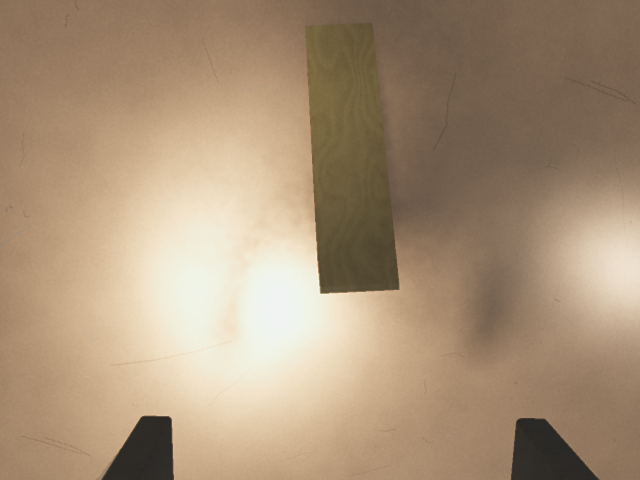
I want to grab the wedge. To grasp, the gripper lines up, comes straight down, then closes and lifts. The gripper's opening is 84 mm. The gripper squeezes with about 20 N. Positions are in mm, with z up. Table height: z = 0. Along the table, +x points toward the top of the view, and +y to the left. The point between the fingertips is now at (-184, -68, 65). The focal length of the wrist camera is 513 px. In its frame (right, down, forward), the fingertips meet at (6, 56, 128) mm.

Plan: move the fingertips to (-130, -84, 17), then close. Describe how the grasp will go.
It's held firmly, and lifts cleanly.

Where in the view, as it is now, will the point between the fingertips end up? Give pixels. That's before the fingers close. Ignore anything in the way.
(383, 223)

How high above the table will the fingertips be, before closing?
17 mm
